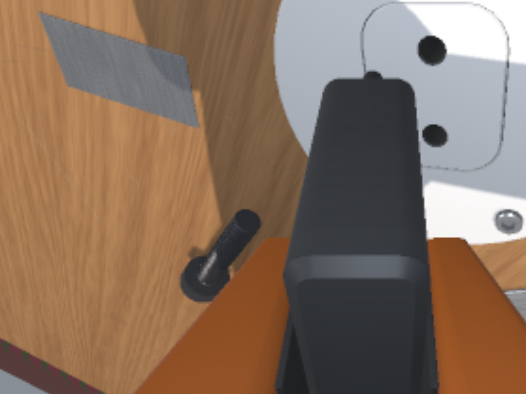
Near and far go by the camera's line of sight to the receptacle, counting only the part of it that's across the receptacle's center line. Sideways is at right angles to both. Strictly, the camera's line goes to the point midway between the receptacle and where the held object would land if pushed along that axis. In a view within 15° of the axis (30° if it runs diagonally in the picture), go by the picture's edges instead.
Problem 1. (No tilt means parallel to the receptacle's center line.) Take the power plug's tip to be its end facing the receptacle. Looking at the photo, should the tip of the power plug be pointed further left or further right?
It should be pointed further right.

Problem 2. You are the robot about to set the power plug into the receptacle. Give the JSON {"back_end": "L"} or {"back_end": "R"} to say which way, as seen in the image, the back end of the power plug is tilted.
{"back_end": "R"}

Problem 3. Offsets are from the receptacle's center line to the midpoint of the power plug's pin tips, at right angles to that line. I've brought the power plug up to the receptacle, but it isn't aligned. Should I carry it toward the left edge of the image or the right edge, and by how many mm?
The right edge, 8.4 mm

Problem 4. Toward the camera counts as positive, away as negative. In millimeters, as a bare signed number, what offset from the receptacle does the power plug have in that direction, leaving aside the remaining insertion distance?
-12.5

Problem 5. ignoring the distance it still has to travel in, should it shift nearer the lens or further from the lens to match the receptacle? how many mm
nearer the lens, 12.5 mm

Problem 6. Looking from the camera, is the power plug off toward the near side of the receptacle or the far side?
Far side

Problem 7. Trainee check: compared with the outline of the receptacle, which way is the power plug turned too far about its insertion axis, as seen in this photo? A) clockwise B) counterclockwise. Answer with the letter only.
A

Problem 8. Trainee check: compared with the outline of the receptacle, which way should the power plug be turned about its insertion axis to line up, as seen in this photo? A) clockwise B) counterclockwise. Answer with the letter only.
B

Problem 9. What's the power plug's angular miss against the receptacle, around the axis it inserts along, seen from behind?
6 degrees clockwise

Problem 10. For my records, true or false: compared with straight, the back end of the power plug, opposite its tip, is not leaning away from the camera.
True
